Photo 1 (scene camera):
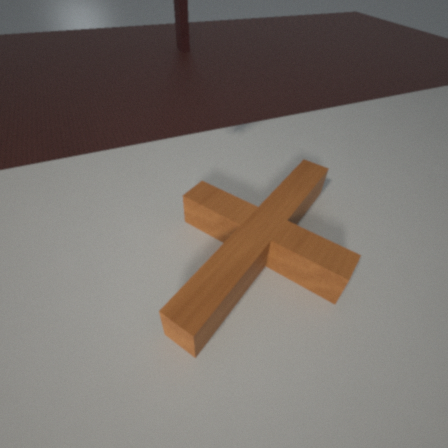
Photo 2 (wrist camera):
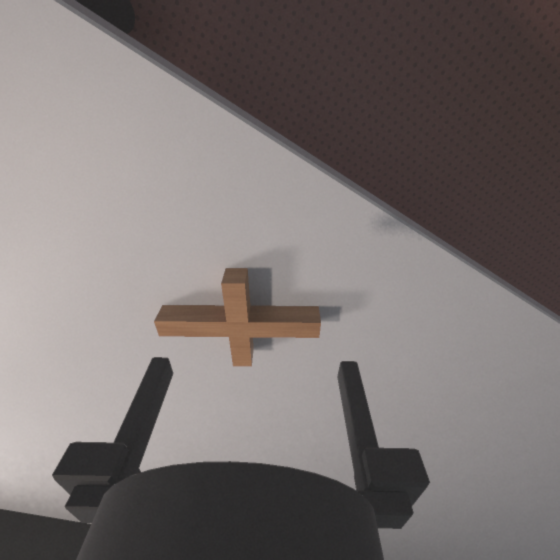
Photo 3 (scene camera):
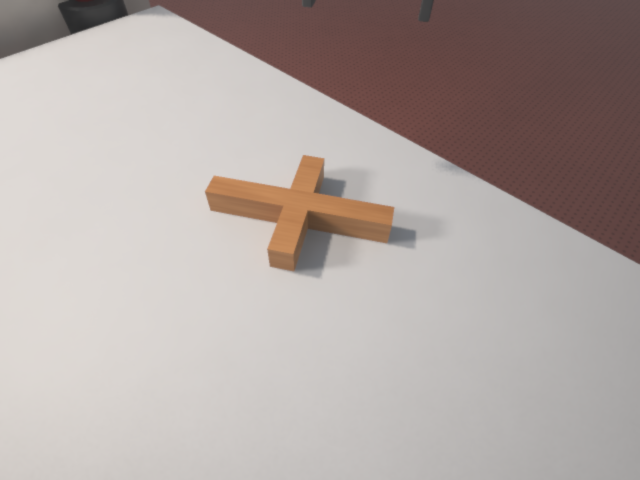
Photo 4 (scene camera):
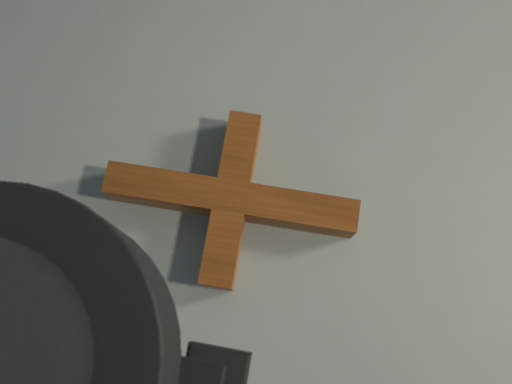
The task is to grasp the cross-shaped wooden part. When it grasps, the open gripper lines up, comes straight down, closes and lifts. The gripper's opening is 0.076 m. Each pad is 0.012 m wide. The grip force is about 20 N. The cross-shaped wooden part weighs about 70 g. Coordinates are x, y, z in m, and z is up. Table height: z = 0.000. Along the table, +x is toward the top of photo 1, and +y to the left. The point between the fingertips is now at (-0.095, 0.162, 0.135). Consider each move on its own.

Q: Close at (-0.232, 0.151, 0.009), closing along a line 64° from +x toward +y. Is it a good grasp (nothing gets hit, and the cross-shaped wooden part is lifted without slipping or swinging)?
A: Yes.

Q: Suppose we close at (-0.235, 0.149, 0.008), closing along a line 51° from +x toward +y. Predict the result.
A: It's held firmly, and lifts cleanly.

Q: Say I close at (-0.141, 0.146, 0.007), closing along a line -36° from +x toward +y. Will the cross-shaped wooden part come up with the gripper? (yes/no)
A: yes
